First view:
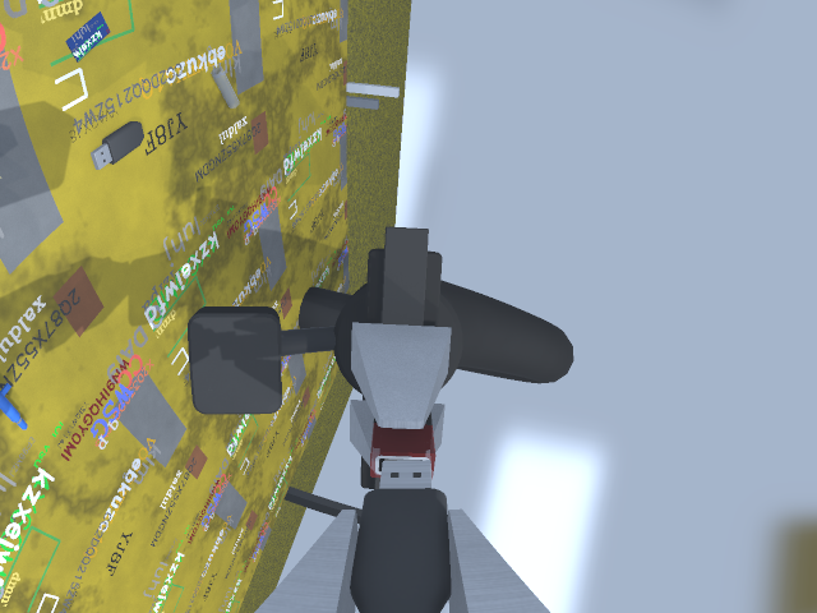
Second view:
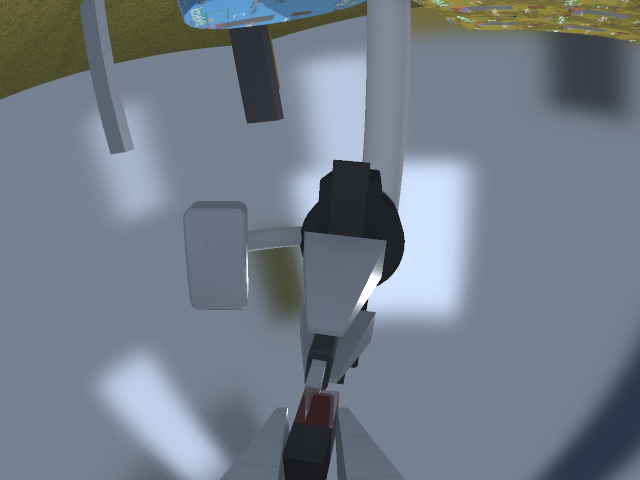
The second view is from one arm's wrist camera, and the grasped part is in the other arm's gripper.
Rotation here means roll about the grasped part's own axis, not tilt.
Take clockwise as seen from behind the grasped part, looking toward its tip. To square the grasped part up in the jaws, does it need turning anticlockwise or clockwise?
Clockwise

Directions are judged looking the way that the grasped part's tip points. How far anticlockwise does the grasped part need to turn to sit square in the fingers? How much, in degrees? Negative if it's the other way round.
-3

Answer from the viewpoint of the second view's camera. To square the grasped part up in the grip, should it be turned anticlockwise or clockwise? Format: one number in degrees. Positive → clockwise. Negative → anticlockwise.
-3
